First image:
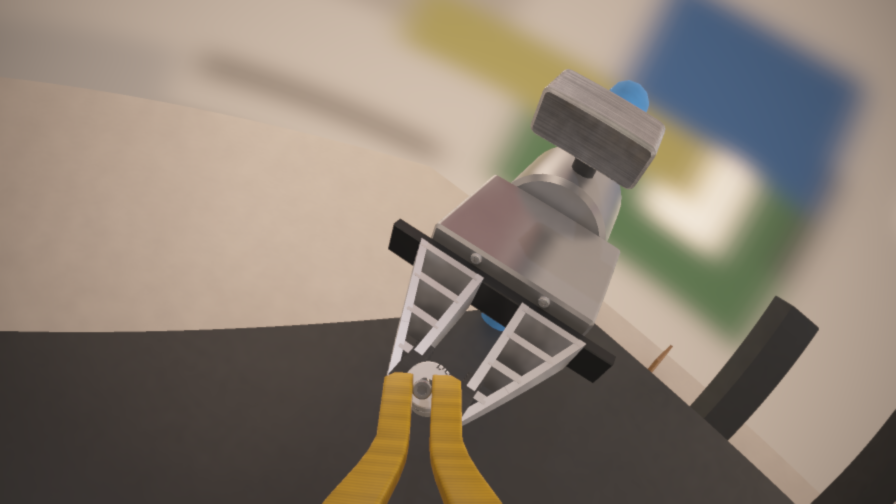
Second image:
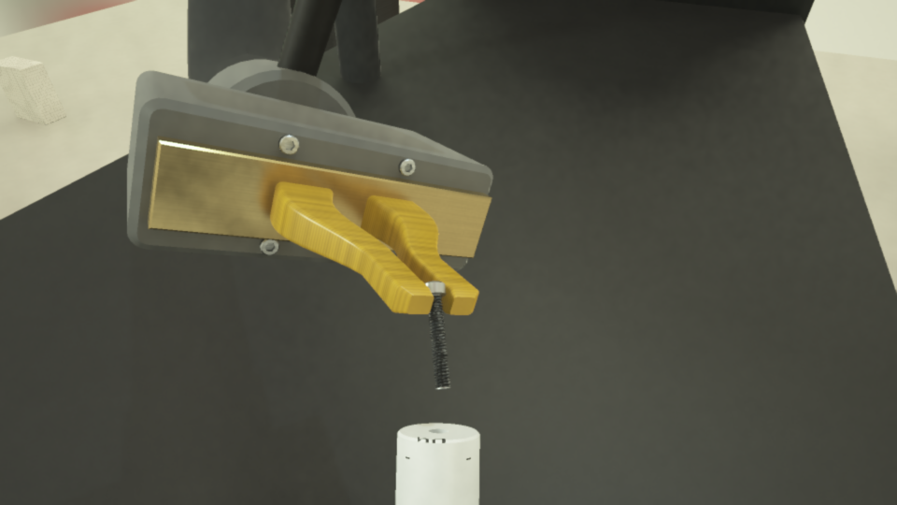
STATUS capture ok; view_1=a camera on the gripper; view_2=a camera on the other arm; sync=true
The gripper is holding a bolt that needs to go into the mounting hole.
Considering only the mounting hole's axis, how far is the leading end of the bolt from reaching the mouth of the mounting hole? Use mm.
7 mm
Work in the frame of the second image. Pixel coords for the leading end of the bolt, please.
[443, 389]
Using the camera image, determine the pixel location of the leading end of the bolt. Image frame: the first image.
[424, 382]
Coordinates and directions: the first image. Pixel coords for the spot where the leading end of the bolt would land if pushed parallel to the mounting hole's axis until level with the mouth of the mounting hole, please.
[424, 386]
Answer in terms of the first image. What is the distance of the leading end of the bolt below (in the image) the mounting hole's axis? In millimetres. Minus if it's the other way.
0
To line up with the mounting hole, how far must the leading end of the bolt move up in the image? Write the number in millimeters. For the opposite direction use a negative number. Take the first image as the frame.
0
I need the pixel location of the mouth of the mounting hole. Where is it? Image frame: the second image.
[438, 431]
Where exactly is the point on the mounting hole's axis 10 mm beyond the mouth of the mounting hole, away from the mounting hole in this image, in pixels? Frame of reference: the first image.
[428, 379]
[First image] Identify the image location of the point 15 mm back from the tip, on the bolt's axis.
[422, 387]
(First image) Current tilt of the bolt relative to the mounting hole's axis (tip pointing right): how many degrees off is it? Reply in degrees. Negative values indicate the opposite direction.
+1.9
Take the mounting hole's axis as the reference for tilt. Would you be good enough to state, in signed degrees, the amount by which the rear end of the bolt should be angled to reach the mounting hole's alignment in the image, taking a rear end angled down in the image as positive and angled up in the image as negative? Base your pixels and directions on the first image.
-14.5°
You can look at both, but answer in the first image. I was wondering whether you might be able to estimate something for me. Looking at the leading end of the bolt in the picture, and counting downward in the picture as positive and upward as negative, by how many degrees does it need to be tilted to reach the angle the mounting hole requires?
+14.5°
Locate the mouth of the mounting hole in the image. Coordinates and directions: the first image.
[428, 384]
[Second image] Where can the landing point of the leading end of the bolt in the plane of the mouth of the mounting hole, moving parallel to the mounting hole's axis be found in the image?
[442, 430]
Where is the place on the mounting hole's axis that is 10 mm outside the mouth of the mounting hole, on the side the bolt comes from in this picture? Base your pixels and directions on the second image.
[439, 373]
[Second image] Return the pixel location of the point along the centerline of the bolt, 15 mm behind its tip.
[435, 308]
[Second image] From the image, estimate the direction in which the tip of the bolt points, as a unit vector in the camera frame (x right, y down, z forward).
[0.10, 0.94, -0.34]
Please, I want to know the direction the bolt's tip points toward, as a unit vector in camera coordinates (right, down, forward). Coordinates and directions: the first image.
[-0.02, 0.22, 0.97]
